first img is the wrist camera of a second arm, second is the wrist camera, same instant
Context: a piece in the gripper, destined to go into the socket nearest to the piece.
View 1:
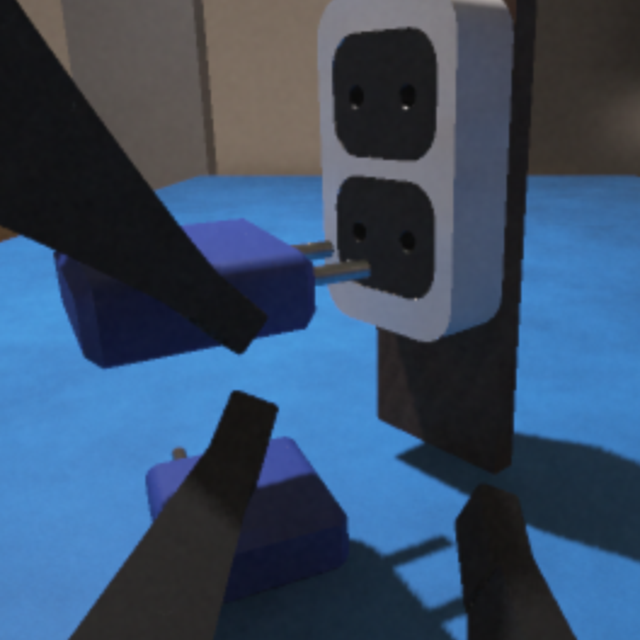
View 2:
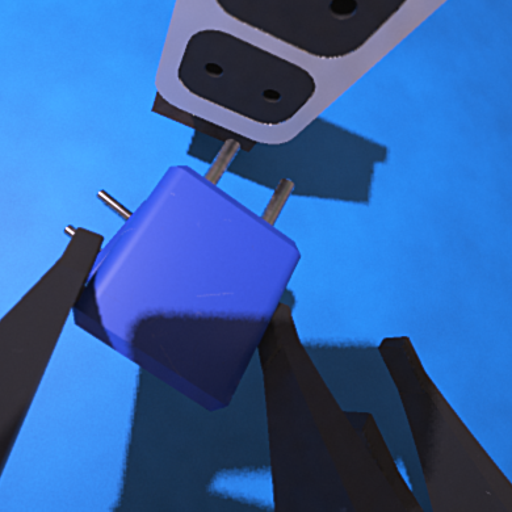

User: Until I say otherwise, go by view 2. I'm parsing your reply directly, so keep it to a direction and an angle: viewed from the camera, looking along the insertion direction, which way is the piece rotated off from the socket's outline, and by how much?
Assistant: clockwise 3°
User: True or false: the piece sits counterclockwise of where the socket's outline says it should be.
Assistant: False.
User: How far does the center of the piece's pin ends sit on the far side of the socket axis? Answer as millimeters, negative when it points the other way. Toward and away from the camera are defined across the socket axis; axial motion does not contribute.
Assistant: 3.0
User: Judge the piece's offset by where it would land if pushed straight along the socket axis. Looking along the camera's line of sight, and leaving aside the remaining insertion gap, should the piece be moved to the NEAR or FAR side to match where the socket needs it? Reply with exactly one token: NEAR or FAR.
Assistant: NEAR
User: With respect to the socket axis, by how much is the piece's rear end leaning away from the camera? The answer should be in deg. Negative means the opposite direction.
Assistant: -2
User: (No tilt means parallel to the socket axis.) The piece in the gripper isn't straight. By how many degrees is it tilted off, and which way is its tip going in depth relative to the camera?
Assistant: 2°, tip away from the camera
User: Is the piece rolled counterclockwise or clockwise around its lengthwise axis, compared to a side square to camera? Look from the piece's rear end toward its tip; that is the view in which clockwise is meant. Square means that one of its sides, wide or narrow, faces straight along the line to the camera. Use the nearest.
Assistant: clockwise
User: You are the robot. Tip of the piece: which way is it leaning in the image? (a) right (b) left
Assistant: a
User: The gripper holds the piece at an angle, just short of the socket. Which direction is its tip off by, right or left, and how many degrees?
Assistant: Right, 13 degrees
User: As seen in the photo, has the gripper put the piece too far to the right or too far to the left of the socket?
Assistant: It has put it too far to the right.
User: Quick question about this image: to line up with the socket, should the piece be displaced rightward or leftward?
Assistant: It should be displaced leftward.
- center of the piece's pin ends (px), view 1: [348, 258]
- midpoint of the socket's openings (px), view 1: [382, 236]
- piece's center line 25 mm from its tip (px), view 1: [245, 273]
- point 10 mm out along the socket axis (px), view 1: [354, 242]
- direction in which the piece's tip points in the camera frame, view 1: [0.86, -0.18, 0.48]
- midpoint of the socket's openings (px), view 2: [242, 83]
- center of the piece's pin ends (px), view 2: [261, 162]
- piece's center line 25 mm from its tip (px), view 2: [218, 235]
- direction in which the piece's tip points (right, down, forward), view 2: [0.51, -0.78, 0.37]
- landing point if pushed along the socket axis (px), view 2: [278, 100]
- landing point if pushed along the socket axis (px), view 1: [414, 244]
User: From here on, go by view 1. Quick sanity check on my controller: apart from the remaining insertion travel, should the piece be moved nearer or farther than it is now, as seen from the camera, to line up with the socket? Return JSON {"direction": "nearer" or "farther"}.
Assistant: {"direction": "farther"}
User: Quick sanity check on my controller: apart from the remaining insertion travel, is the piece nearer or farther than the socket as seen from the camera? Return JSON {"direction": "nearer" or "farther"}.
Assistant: {"direction": "nearer"}
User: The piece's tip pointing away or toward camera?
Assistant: toward
